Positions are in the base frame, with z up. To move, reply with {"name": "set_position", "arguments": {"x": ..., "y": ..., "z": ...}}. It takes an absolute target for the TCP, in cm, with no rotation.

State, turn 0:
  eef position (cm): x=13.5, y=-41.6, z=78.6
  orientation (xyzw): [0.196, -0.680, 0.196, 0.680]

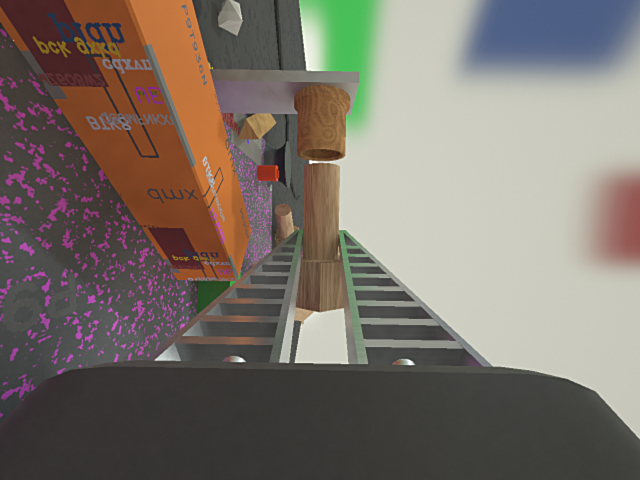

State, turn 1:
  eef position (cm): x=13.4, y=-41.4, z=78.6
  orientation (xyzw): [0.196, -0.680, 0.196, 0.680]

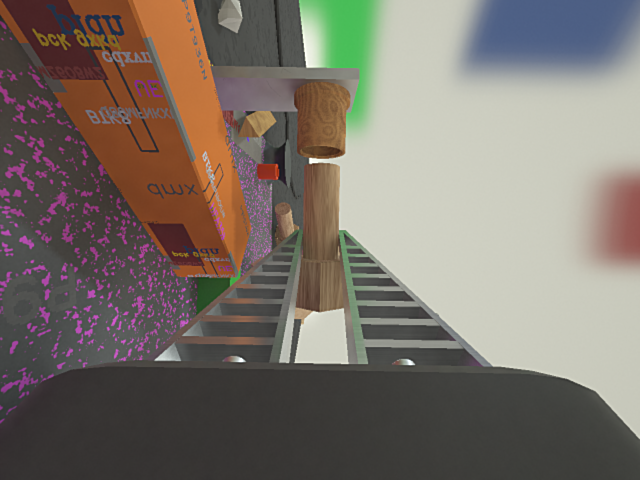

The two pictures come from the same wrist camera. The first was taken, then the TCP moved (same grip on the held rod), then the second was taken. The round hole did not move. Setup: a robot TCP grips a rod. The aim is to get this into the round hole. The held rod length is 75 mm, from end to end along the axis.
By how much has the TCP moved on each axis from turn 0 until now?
x=-0.1, y=0.2, z=0.0
